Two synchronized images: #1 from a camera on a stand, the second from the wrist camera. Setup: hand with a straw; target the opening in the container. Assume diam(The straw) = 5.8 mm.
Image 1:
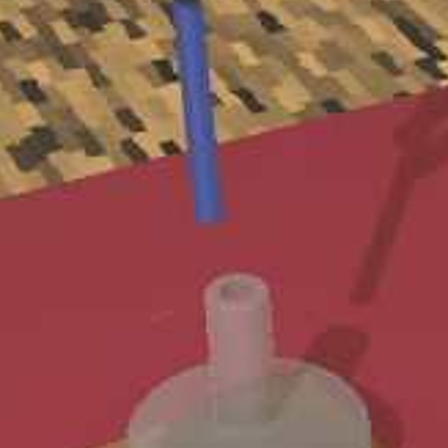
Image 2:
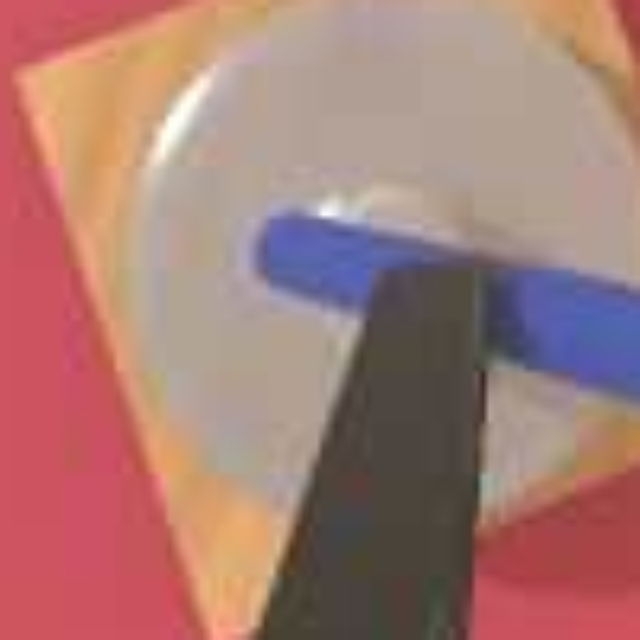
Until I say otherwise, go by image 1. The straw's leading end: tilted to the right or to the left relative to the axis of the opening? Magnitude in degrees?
1 degree right
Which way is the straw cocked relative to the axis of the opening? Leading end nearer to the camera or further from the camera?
nearer
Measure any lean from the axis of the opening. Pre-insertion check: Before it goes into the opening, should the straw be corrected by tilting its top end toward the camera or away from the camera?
Its top end should be tilted 20° toward the camera.
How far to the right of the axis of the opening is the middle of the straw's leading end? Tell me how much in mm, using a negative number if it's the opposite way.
-4.3
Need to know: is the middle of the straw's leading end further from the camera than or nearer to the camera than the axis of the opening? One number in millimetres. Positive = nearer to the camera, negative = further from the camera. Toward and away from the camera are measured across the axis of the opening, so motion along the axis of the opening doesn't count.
8.4
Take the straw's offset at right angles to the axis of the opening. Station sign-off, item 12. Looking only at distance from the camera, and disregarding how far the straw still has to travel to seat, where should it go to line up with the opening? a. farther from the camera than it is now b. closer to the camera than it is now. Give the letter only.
a
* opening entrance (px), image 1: [236, 290]
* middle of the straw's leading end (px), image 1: [209, 219]
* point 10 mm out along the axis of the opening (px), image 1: [233, 249]
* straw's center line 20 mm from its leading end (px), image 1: [198, 118]
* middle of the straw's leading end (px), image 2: [290, 252]
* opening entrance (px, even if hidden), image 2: [396, 287]
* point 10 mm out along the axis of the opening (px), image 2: [398, 300]
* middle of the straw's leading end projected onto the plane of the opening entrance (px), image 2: [299, 229]
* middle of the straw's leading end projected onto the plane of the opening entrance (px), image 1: [217, 314]
